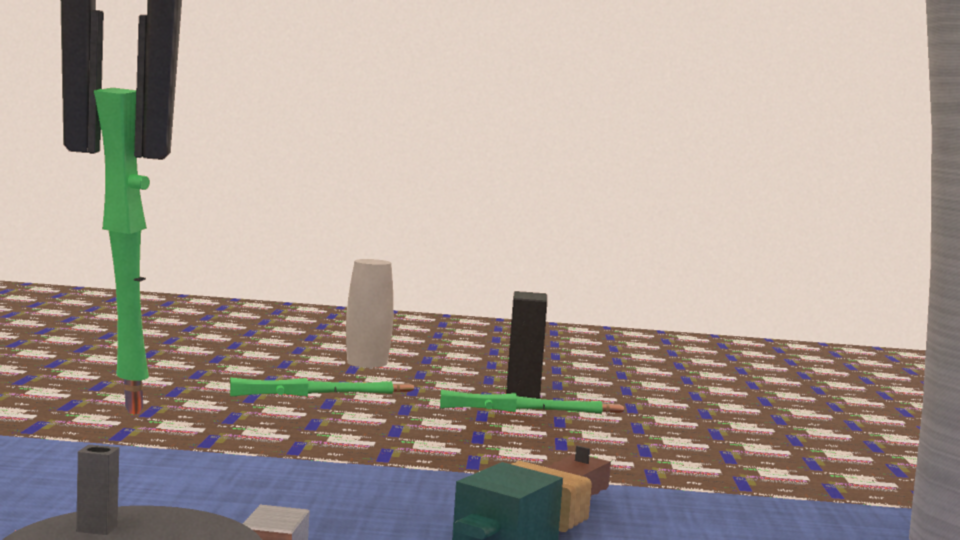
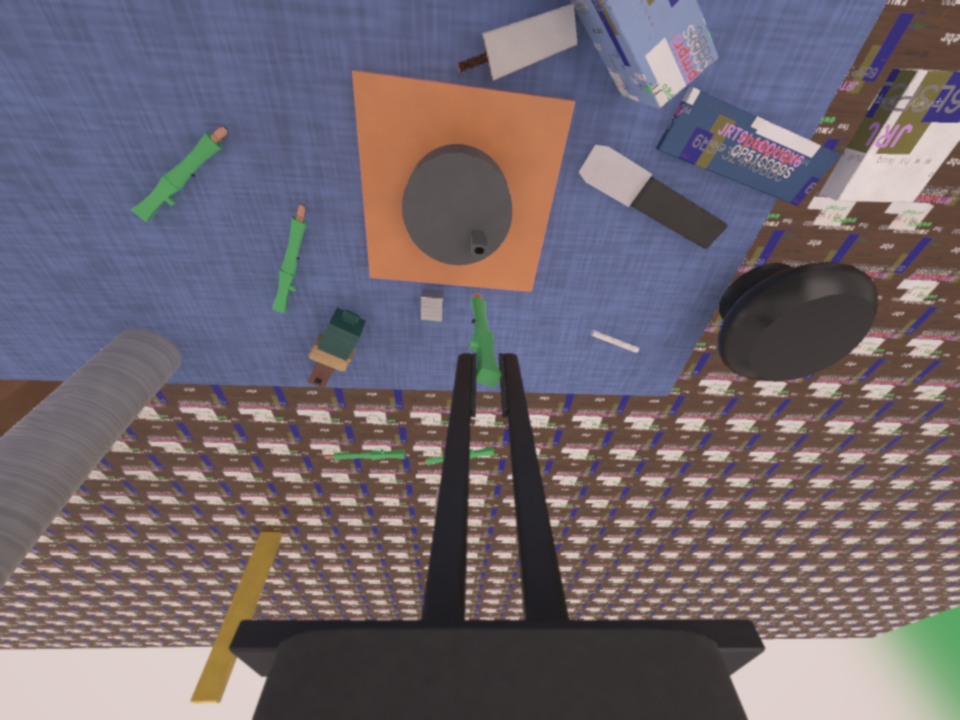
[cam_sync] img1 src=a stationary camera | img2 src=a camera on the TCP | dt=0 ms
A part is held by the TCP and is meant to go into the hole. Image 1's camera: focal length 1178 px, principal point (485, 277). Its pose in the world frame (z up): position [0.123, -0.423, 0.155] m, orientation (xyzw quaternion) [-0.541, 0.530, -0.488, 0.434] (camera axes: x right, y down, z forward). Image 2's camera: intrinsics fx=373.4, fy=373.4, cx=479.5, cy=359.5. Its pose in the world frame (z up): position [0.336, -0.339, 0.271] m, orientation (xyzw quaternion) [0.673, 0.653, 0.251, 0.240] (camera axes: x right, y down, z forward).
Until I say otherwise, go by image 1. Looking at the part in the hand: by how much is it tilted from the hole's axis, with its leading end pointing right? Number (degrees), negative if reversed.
4
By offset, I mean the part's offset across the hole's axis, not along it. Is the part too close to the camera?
No.
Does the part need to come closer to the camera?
Yes.
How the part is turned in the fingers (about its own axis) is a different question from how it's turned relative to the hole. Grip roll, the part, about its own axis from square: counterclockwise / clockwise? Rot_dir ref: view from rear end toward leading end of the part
clockwise
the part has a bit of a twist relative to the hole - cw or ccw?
cw
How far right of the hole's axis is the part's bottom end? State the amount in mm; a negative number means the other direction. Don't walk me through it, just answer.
9.4
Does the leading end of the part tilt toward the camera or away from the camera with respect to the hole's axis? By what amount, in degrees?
away, 7 degrees
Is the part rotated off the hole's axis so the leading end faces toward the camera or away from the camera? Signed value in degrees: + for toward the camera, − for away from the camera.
-7
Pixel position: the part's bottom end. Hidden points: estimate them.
(134, 412)
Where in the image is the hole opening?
(98, 449)
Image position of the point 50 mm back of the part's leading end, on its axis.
(125, 248)
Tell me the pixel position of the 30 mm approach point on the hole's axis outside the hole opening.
(100, 340)
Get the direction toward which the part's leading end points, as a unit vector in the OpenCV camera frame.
[-0.03, 0.96, 0.29]
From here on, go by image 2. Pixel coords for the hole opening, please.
(479, 250)
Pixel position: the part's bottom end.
(477, 295)
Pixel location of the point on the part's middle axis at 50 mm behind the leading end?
(482, 331)
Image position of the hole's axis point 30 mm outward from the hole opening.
(480, 274)
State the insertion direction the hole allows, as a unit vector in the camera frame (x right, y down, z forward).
[-0.02, -0.65, 0.76]
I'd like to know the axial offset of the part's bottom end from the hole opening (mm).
2.4 mm
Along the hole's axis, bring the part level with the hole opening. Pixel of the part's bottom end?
(477, 293)
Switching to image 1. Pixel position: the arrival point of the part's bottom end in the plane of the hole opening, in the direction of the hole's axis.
(134, 420)
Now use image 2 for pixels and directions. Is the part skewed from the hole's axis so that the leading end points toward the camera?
no
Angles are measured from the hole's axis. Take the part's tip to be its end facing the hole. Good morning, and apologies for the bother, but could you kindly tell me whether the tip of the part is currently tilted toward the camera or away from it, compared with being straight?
Away
